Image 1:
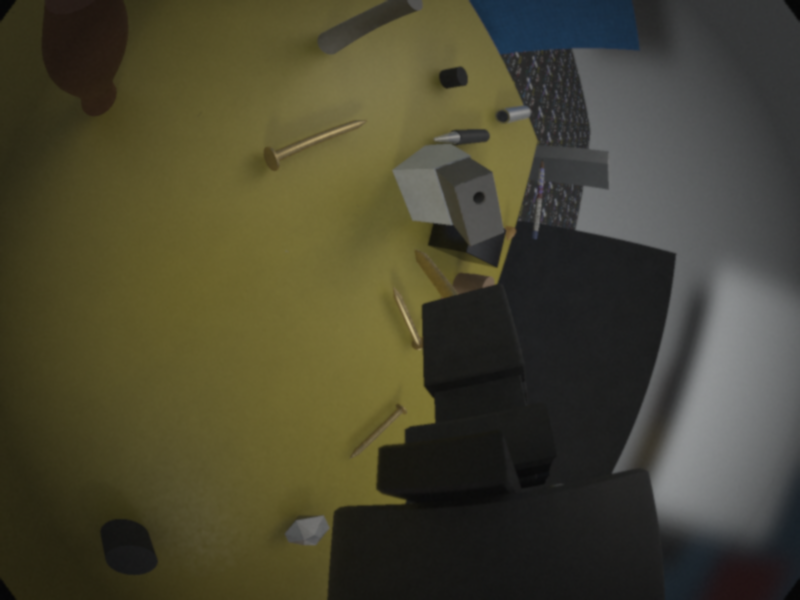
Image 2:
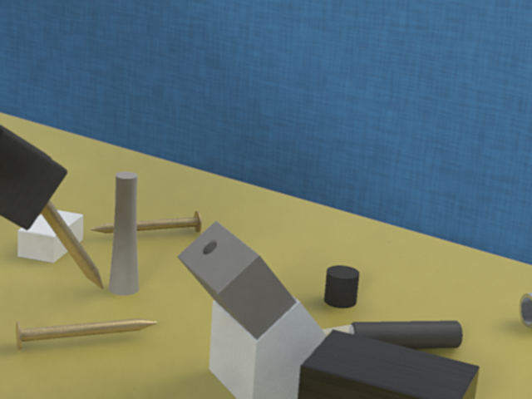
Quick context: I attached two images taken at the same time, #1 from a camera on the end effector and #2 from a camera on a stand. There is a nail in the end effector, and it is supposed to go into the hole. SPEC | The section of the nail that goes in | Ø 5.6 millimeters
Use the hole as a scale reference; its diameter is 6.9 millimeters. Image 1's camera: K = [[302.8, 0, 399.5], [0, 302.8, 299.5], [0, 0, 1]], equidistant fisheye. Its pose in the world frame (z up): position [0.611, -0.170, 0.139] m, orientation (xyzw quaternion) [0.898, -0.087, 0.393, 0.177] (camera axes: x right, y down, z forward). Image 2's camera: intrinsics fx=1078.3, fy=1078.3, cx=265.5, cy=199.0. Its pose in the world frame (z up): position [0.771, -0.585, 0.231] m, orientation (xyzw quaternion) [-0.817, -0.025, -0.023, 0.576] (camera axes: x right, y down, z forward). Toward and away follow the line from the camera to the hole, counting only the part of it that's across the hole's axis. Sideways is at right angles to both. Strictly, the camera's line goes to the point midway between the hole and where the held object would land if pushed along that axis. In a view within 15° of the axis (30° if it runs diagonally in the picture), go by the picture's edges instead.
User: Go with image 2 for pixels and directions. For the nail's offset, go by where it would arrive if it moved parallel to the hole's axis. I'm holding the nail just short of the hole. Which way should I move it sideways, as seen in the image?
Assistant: Right.

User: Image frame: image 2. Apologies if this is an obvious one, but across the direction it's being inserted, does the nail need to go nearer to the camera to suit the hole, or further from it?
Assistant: further

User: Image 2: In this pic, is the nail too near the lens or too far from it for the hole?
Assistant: Too near

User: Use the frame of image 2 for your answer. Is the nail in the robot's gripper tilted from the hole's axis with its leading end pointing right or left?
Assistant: left

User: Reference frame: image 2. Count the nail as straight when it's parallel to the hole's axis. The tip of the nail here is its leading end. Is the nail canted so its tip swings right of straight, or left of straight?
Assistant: Left
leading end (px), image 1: (415, 249)
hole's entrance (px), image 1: (479, 198)
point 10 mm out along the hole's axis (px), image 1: (487, 205)
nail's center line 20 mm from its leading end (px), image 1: (432, 272)
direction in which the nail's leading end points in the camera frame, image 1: [-0.31, -0.58, 0.75]
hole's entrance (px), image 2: (208, 247)
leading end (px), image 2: (102, 288)
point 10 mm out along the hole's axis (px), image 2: (195, 231)
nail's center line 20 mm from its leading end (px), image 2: (76, 251)
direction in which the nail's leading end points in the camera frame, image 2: [0.41, 0.74, 0.53]
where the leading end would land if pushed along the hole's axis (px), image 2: (132, 319)
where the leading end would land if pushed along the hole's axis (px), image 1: (405, 229)

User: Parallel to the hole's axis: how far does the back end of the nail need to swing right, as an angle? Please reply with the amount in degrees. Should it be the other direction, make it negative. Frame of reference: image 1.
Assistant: -7
